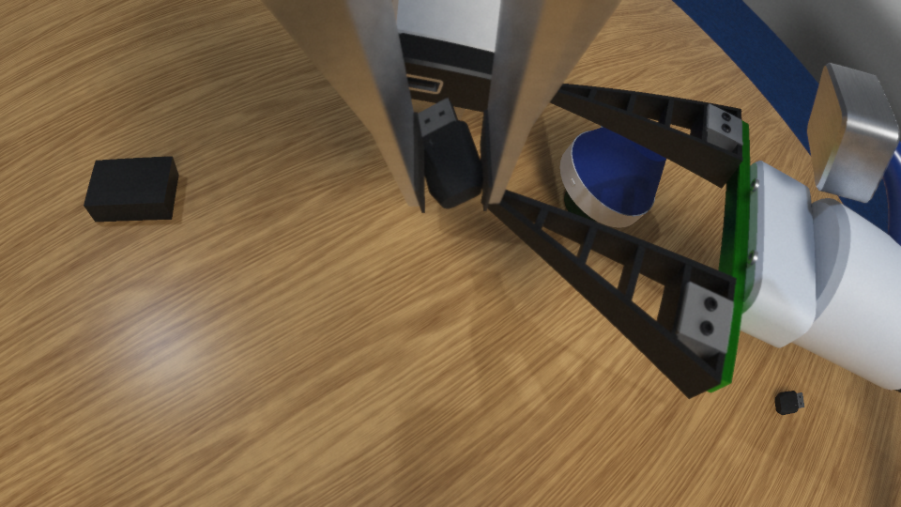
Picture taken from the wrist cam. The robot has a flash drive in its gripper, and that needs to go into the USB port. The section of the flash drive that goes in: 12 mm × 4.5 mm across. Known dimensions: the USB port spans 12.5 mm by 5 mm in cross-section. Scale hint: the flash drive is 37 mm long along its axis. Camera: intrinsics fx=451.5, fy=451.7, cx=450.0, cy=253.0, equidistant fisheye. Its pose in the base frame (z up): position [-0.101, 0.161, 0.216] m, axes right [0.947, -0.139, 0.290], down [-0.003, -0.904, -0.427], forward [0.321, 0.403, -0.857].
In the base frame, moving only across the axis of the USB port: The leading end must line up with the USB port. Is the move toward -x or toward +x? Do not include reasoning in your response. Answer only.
-x

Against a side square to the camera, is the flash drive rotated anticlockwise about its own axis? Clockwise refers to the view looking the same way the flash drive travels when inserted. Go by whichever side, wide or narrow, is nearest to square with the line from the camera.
Yes

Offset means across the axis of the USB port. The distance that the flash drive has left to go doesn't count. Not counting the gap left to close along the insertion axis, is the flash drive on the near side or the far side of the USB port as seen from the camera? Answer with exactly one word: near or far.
near

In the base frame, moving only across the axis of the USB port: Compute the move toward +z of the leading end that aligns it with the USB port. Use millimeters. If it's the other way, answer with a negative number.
-4

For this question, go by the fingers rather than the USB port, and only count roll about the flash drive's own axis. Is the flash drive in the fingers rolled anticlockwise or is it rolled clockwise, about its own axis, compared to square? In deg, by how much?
Anticlockwise, 24°

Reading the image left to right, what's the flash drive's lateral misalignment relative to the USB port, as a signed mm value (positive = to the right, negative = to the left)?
+4 mm

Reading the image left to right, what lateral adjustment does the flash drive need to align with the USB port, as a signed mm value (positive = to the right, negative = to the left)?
-4 mm

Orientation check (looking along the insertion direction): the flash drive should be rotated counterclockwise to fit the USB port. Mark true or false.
False

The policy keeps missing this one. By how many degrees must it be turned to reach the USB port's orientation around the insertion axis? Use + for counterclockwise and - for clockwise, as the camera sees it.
-42°

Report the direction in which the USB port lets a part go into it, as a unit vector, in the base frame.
[0.11, 0.99, 0.00]

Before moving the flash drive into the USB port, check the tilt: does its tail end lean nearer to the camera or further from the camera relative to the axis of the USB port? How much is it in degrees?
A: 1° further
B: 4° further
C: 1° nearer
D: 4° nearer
D

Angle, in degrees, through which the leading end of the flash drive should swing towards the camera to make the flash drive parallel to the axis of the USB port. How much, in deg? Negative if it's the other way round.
4

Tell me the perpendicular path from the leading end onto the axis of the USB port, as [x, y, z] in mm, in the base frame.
[-3.2, 0.4, -4.4]

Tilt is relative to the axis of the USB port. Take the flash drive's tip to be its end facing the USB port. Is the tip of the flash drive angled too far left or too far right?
Too far left

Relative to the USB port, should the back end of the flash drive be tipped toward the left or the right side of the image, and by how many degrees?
Toward the left side, 11 degrees

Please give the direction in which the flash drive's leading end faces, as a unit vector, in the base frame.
[-0.06, 0.99, -0.12]
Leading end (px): [434, 109]
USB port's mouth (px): [421, 84]
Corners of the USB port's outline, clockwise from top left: [406, 76], [440, 82], [436, 92], [403, 86]
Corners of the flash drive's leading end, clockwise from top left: [414, 114], [447, 97], [453, 105], [421, 122]
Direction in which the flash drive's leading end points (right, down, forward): [-0.23, -0.85, 0.48]
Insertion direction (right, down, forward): [-0.03, -0.90, 0.44]
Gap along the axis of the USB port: 16 mm
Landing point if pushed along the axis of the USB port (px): [433, 77]
